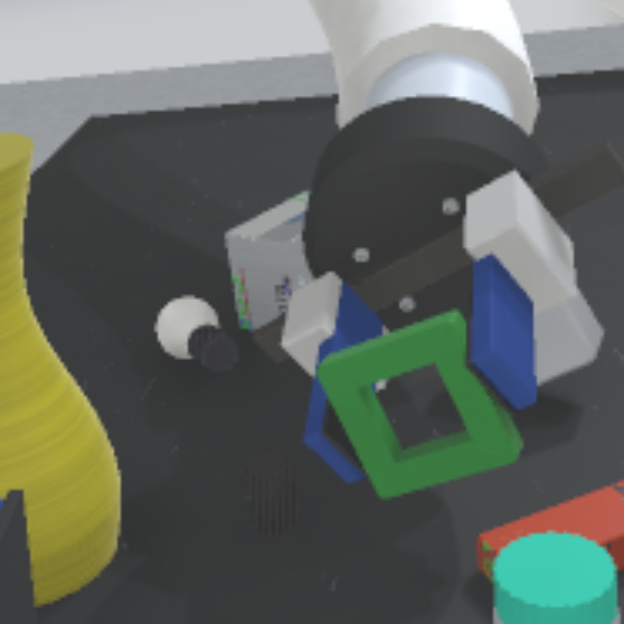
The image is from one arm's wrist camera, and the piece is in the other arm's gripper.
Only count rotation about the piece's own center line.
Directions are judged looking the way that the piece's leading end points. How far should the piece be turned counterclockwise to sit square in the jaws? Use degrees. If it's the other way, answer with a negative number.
-7
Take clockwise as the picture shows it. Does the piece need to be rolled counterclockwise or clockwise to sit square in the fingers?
counterclockwise
